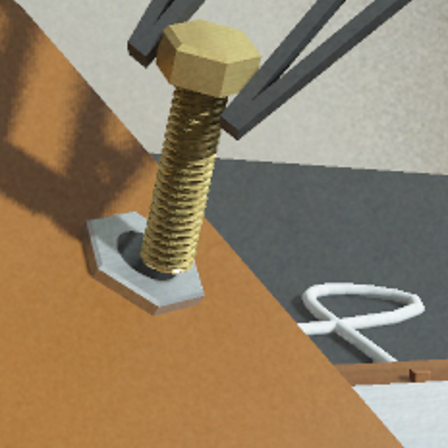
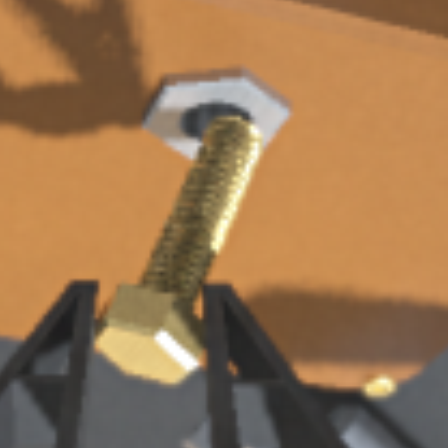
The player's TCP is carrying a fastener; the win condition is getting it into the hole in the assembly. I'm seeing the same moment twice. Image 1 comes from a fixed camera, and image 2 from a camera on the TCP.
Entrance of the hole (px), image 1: [147, 255]
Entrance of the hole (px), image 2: [215, 123]
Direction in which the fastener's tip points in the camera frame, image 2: [0.36, -0.77, 0.53]
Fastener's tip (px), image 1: [166, 261]
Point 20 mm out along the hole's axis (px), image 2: [217, 301]
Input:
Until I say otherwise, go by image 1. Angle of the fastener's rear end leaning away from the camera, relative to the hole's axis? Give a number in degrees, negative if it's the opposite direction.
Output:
5
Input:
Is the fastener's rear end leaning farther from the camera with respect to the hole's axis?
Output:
Yes
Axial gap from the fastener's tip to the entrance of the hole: 1 mm
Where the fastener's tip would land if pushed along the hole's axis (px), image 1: [161, 268]
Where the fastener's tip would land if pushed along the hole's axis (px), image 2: [236, 124]
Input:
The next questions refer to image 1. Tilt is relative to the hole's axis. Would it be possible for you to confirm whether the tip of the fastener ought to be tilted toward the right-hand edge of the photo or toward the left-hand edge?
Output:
It ought to be tilted toward the left-hand edge.
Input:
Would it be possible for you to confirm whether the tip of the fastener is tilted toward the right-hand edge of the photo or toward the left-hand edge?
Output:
It is tilted toward the right-hand edge.
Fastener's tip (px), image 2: [237, 133]
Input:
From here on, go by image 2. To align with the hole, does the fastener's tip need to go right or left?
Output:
Left
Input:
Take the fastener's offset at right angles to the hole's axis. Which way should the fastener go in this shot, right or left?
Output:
It should go left.
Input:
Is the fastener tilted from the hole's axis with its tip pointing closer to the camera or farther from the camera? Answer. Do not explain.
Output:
Farther
